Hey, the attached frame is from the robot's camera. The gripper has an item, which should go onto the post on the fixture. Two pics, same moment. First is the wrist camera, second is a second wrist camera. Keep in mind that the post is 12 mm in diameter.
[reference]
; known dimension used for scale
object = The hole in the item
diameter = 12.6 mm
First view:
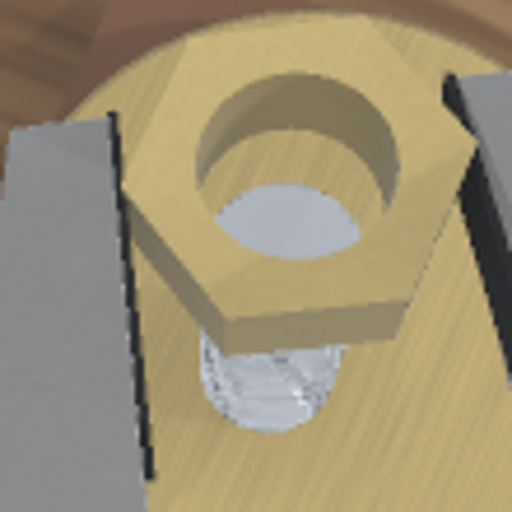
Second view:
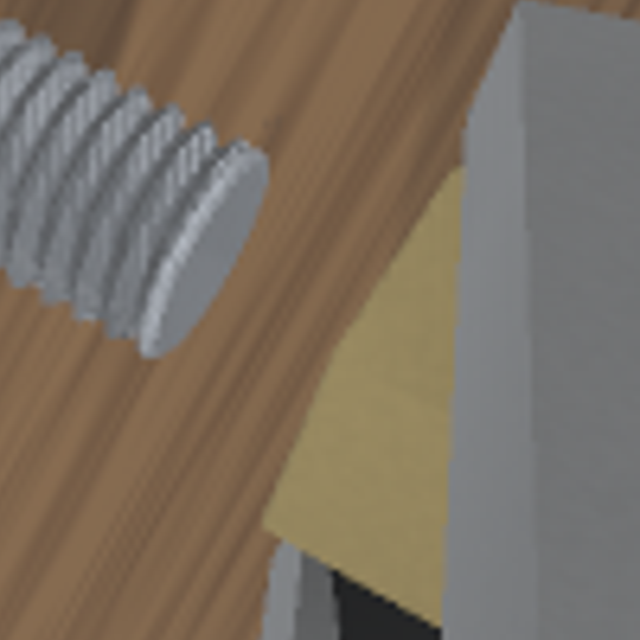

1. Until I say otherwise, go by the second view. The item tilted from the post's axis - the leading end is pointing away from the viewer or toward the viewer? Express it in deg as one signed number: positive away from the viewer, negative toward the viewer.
0
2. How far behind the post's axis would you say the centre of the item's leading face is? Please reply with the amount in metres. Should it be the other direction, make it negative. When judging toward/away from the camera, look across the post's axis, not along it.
0.000
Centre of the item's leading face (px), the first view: (289, 214)
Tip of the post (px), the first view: (283, 255)
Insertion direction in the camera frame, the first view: [0.20, 0.28, 0.94]
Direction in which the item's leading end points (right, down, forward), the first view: [0.20, 0.28, 0.94]
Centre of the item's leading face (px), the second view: (375, 343)
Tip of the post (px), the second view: (212, 258)
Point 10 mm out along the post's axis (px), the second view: (391, 353)
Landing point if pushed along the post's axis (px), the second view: (213, 257)
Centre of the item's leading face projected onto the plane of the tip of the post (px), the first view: (283, 254)
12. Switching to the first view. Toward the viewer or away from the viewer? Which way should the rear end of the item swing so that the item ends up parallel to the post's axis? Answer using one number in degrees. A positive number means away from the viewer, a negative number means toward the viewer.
0
